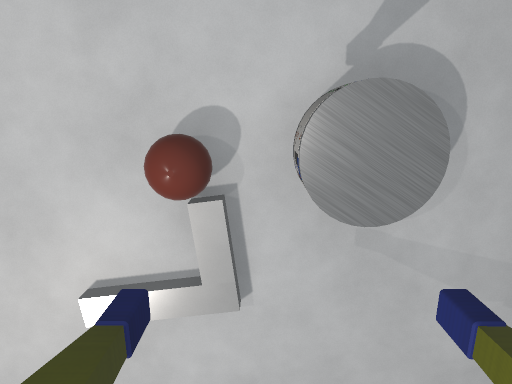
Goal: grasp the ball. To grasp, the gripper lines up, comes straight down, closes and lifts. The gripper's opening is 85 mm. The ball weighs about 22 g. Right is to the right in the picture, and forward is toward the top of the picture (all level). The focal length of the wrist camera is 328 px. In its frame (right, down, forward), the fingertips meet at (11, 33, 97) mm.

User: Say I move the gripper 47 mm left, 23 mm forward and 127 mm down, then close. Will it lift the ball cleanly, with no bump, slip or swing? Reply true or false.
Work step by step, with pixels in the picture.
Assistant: Open fingertips: (137, 162) and (266, 161)
Their height above the table: 7 mm
Way in: clear.
The fingers overlap it by 34 mm from their tips.
Width at the pads: 40 mm
Once gripped, the pads press on it head-on.
Weight: about 22 g
Center of mass: (179, 167), 1 mm horizontally from the middle of where it's gripped
The pads can hold that.
Answer: true
